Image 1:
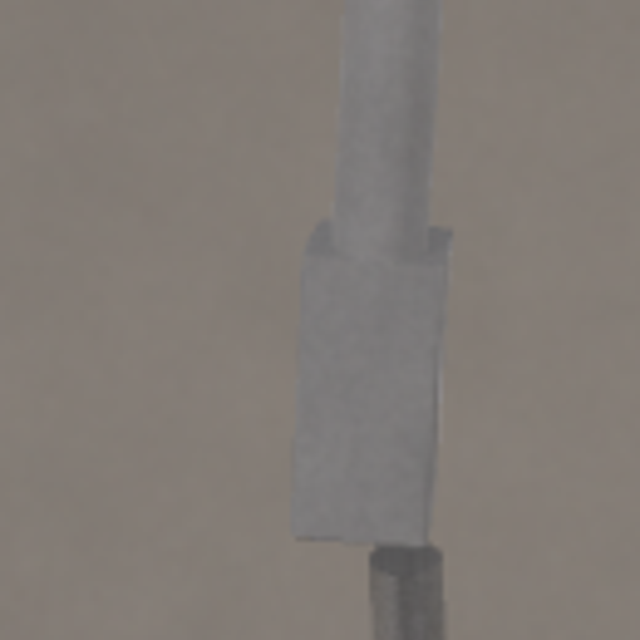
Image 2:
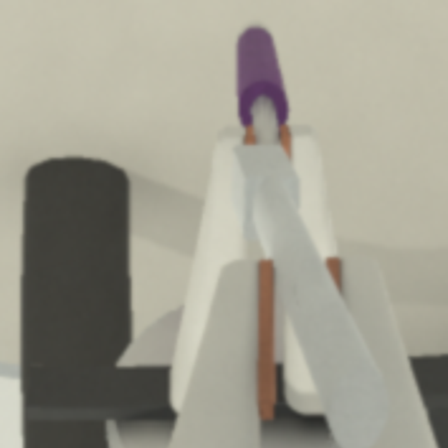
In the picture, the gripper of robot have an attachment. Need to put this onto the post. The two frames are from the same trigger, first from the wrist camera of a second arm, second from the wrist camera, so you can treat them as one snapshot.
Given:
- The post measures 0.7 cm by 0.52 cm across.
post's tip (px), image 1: [405, 557]
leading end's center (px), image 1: [365, 516]
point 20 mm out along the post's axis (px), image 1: [391, 280]
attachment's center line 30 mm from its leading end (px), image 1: [389, 88]
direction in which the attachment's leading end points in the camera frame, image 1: [-0.06, 0.96, 0.28]
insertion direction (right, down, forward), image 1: [0.04, 0.97, 0.26]
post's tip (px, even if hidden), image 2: [270, 165]
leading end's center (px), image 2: [256, 173]
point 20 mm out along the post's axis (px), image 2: [274, 197]
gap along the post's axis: 3.4 mm
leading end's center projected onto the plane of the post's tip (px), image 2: [256, 168]
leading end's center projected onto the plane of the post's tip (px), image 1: [367, 562]

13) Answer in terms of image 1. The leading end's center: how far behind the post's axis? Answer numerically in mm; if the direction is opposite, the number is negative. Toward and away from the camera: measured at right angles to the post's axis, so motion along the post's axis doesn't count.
-0.5

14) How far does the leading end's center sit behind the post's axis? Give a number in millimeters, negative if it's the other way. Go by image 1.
-0.5

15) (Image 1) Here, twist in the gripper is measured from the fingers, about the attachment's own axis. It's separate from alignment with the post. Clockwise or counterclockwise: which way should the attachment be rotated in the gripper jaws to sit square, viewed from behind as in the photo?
Counterclockwise

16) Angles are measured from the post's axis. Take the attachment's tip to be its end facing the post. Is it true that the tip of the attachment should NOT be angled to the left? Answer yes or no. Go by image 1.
yes

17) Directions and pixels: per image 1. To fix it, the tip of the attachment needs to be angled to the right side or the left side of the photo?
It needs to be angled to the right side.

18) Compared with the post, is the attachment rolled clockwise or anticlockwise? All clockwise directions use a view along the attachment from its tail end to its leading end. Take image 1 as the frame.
clockwise

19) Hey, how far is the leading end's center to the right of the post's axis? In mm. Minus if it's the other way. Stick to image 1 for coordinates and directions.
-2.7

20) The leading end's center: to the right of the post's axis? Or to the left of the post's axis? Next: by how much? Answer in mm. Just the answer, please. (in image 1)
left, 2.7 mm

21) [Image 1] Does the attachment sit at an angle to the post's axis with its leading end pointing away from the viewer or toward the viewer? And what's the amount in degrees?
away, 1.4°

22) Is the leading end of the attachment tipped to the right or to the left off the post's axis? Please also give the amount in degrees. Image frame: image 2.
left, 5.8°

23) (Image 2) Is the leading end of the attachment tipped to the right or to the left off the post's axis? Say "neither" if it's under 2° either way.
left
